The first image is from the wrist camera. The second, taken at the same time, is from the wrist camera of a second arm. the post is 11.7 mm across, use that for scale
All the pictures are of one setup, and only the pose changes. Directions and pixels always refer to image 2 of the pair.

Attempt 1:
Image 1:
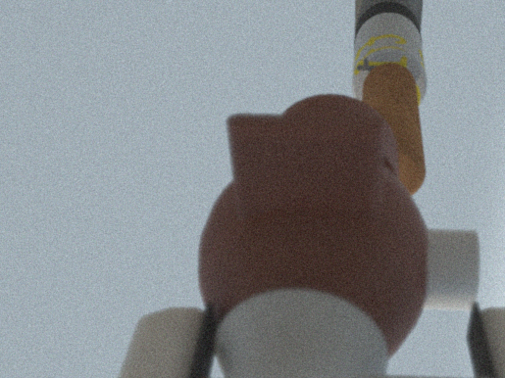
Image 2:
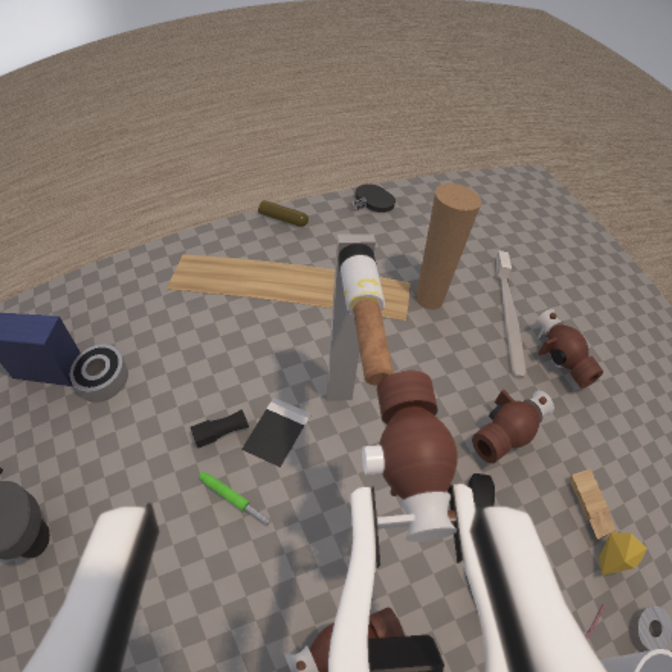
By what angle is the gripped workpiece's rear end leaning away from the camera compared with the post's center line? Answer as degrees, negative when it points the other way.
3
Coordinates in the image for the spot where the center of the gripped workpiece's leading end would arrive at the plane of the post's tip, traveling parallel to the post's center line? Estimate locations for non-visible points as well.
(403, 383)

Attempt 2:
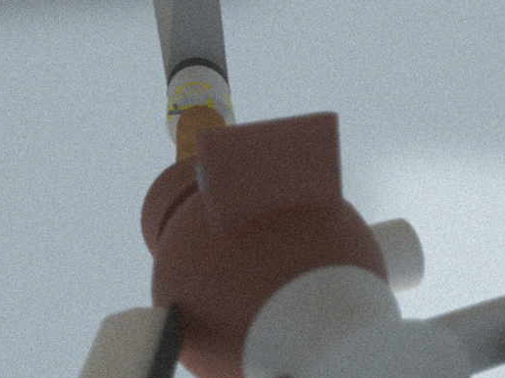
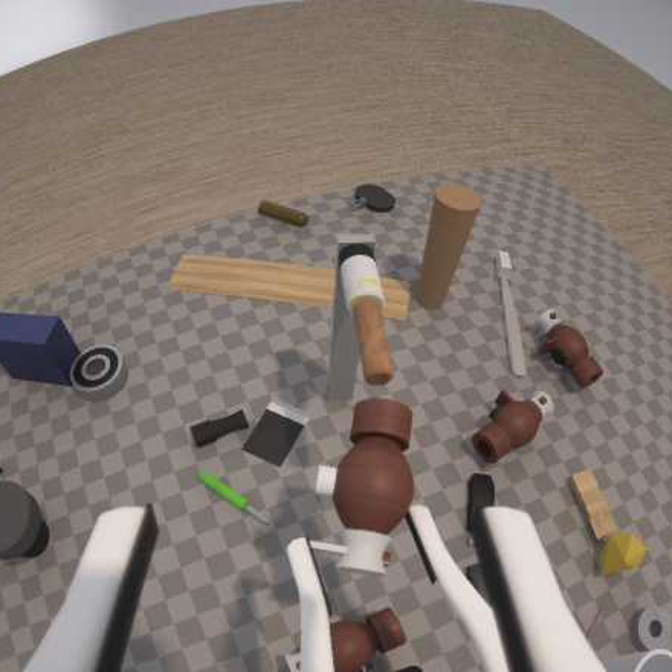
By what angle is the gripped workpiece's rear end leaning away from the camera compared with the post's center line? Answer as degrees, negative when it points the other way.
5
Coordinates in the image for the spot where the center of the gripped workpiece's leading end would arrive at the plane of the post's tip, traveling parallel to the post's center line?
(378, 382)
